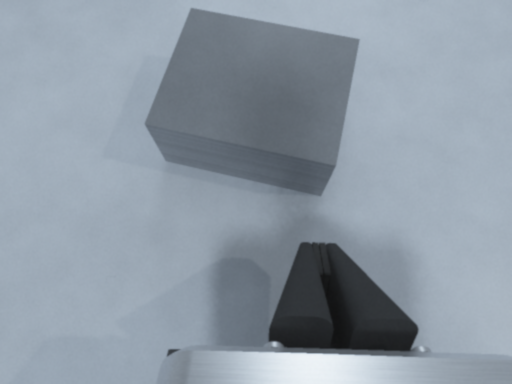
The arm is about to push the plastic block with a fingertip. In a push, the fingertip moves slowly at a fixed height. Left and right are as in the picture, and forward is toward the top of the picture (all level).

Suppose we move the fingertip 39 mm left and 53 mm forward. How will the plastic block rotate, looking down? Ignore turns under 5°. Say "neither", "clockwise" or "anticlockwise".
clockwise

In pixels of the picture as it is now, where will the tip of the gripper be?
(216, 128)

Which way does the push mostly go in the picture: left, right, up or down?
up
